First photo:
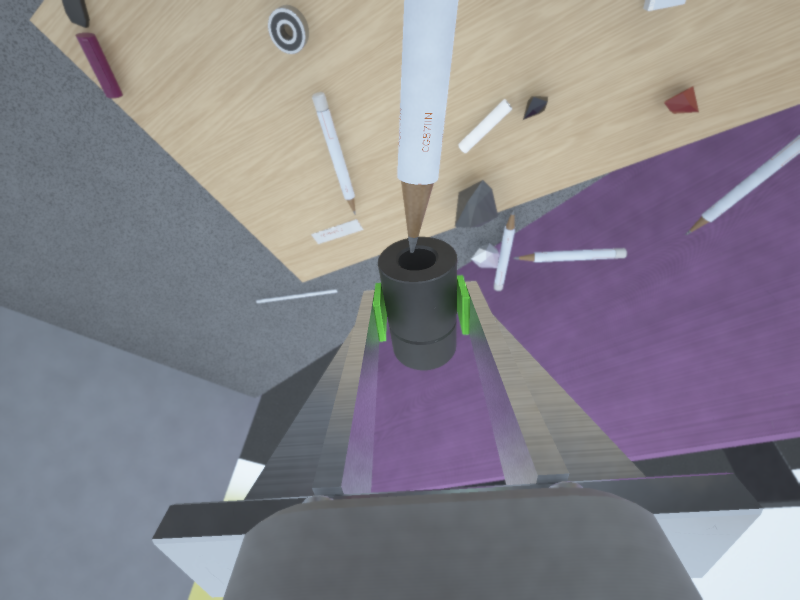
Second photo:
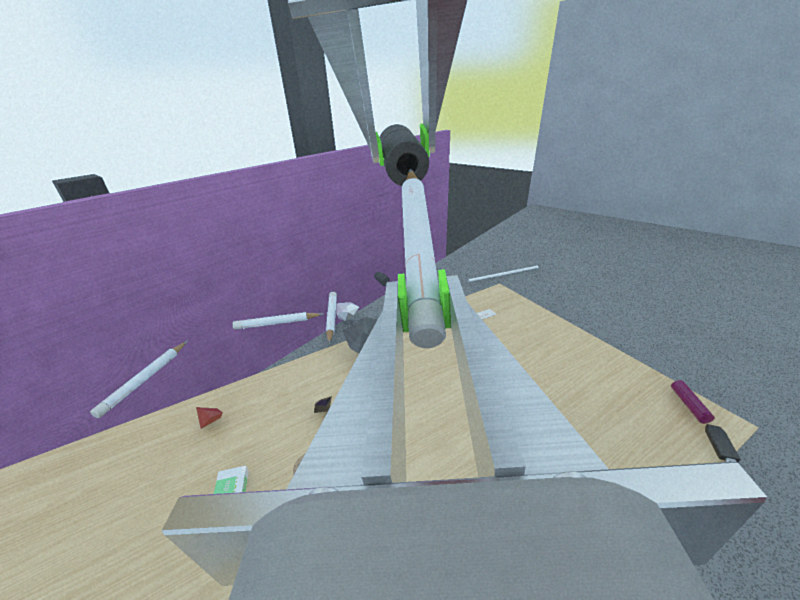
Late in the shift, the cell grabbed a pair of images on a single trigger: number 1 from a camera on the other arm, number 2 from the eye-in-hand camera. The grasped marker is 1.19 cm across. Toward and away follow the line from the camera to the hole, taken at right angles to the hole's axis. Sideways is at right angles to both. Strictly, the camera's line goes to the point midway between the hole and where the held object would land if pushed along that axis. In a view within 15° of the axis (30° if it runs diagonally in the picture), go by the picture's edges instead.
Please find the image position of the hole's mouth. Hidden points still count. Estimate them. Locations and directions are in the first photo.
[416, 257]
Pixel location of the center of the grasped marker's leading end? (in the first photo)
[412, 251]
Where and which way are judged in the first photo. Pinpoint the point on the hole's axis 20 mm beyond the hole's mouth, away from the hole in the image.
[412, 201]
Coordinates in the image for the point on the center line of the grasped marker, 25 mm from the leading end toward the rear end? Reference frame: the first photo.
[417, 177]
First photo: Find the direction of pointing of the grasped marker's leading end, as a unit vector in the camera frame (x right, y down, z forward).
[-0.04, 0.78, 0.62]
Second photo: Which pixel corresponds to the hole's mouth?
[407, 165]
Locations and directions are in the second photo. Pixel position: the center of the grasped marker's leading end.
[410, 170]
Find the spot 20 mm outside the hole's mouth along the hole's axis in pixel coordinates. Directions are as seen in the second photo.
[414, 176]
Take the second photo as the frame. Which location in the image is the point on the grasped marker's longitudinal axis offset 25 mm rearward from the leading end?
[412, 189]
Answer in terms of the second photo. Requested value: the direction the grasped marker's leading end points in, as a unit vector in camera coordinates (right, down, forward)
[-0.02, -0.69, 0.73]
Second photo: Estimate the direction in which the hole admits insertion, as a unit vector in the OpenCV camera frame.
[-0.16, -0.62, 0.77]
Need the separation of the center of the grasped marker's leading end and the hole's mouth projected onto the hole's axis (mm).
0.2 mm
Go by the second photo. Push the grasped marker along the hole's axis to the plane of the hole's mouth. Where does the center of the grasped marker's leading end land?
[410, 170]
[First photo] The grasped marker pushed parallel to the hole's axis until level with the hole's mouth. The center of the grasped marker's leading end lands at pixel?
[412, 252]
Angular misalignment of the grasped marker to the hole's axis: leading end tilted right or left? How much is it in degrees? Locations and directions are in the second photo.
Right, 9 deg
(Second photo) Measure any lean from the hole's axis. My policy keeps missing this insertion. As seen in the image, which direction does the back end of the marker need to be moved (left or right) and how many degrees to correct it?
Right, 9 degrees
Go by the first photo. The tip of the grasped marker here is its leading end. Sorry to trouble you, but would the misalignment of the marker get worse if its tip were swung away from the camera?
No
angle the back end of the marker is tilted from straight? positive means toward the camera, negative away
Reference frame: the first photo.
-4°
